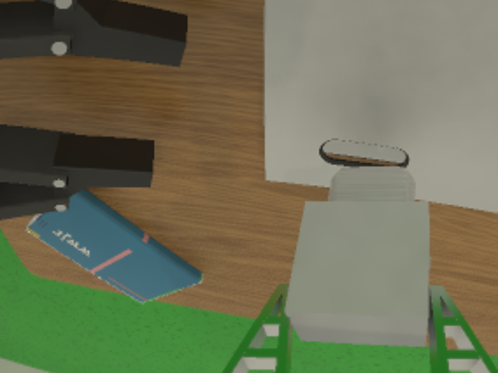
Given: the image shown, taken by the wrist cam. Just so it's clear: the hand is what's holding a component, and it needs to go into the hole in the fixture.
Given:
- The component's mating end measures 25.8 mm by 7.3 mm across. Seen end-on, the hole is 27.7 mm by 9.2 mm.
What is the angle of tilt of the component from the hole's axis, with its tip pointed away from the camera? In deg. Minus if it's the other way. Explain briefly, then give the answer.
If it were straight, the component would be seen about 44° from end-on
It's seen about 47° from end-on
Its rear end leans 47 - 44 = 3° farther from the camera, so its tip points closer to the camera
So: -3
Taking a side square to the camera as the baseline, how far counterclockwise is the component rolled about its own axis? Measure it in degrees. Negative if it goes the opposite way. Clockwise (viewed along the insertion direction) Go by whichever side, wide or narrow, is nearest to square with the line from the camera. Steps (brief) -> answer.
Across its tip, its midline runs from [338, 174] to [408, 173]
Square to the camera, that would run from [338, 170] to [408, 177]
So it's rolled about 8° counterclockwise
So: 8
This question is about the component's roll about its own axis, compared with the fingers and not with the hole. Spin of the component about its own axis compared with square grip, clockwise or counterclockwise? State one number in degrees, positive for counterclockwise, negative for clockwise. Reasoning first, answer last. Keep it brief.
Across its tip, its midline runs from [338, 174] to [408, 173]
Square in the fingers, that would run from [338, 170] to [408, 177]
So it's rolled about 8° counterclockwise
So: 8
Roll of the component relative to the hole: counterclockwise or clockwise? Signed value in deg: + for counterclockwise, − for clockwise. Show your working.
Across its tip, its midline runs from [338, 174] to [408, 173]
Matched to the hole, that would run from [338, 168] to [408, 179]
So it's rolled about 14° counterclockwise
So: 14
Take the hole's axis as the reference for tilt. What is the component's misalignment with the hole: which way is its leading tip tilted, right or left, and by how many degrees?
Right, 2 degrees
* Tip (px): [373, 173]
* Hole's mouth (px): [364, 156]
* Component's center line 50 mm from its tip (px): [359, 322]
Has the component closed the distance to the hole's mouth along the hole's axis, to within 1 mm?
No
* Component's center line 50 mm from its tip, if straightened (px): [368, 318]
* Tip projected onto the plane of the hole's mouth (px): [373, 153]
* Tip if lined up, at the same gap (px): [363, 176]
